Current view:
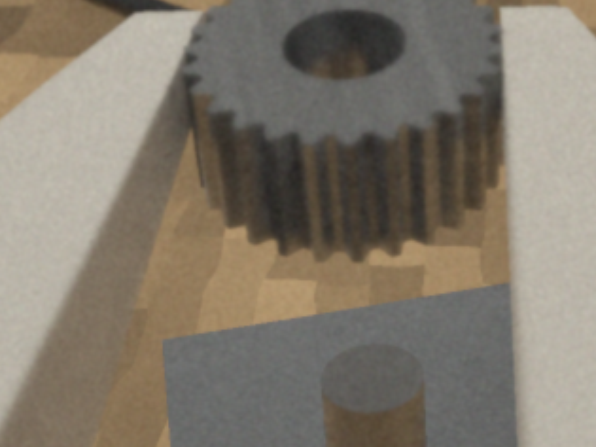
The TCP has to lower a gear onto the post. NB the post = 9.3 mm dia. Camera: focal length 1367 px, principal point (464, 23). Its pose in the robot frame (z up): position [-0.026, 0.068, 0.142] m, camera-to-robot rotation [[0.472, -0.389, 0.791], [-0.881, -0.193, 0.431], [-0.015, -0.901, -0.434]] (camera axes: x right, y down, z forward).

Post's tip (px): (372, 377)
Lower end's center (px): (352, 156)
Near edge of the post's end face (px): (374, 412)
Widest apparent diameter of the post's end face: 103 px
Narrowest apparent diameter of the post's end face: 68 px
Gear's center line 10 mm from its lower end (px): (345, 57)
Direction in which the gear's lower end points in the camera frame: [0.01, 0.83, 0.56]
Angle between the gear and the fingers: 82 deg
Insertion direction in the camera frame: [0.02, 0.90, 0.43]
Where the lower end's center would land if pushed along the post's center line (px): (365, 378)
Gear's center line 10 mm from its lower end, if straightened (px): (346, 48)

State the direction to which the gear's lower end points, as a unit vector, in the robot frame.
[0.13, 0.07, -0.99]

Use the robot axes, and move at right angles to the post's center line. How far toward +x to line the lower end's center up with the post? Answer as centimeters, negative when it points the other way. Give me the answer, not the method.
0.05

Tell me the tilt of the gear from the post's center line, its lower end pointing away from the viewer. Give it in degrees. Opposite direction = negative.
8

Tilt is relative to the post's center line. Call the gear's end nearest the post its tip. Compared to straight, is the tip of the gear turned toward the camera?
No

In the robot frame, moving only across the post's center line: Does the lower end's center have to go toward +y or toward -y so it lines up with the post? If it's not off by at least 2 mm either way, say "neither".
neither

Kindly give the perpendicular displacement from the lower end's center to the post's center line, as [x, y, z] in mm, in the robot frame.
[0.5, -0.4, 0.0]

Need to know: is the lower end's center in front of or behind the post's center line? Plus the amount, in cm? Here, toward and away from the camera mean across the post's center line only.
In front, 0.02 cm

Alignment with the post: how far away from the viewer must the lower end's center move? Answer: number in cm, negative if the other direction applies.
0.02

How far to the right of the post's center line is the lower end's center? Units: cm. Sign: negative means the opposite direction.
-0.06

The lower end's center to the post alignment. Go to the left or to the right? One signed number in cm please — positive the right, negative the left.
0.06
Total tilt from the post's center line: 8 deg
